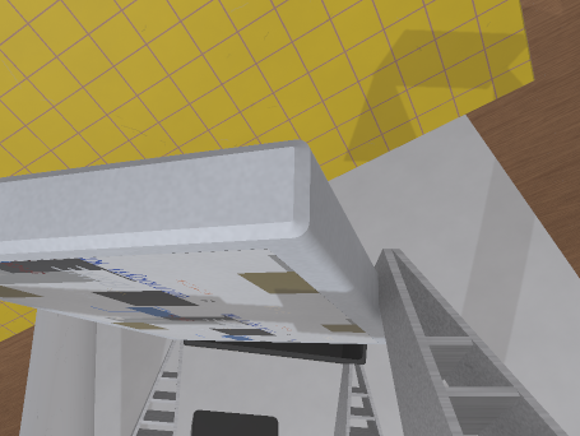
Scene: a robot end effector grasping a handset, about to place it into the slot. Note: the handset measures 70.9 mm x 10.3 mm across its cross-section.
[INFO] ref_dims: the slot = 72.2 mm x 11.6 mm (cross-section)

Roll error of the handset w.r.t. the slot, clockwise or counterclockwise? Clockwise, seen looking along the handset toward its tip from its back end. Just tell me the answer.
Counterclockwise
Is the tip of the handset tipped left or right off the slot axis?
Right
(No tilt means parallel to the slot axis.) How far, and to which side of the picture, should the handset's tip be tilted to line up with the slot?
24.9° to the left
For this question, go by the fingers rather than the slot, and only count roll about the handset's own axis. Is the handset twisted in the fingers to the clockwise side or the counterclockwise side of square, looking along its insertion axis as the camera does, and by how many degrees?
the clockwise side, 3.6 degrees
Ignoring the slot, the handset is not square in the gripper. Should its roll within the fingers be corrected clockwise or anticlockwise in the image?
Anticlockwise
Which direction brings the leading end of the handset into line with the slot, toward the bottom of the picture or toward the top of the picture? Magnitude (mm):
Down, 1 mm
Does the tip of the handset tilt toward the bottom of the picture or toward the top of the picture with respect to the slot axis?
Down
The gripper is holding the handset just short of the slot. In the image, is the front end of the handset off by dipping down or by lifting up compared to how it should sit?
down
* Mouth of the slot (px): [276, 336]
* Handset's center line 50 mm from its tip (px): [219, 300]
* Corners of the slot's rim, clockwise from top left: [191, 312], [364, 332], [362, 360], [188, 339]
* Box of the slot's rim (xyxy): [188, 312, 364, 360]
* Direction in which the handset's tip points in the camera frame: [0.42, 0.19, 0.89]
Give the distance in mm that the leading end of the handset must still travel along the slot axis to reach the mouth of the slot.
Hard to tell from nearly end-on: probably 43 to 68 mm. A look from the side would help.
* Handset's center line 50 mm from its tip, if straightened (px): [316, 313]
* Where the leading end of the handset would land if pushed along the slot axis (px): [250, 334]
